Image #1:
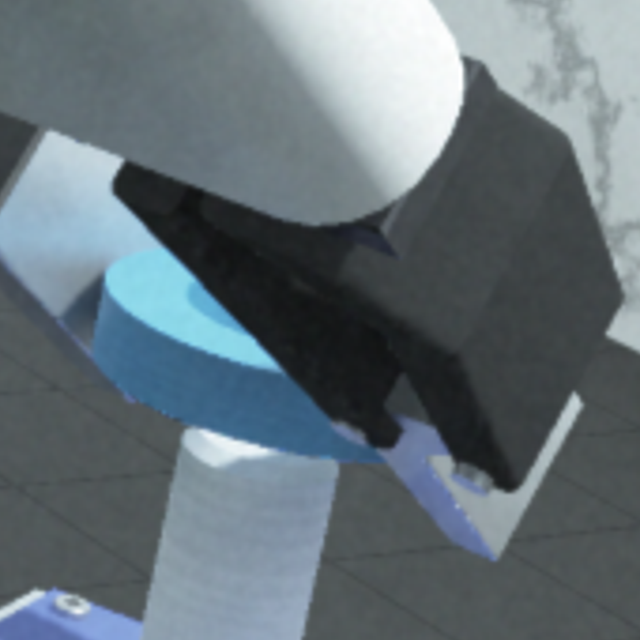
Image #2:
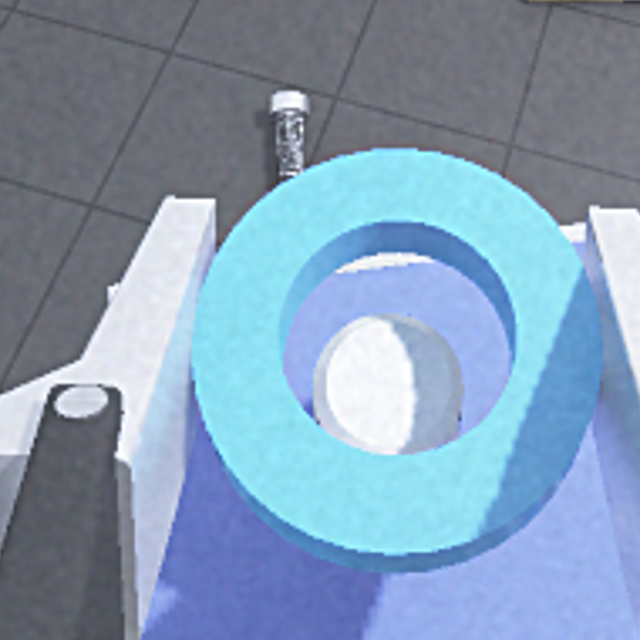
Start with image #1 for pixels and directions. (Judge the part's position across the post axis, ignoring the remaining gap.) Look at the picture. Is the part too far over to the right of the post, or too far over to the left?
right

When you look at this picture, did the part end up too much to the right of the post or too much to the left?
right
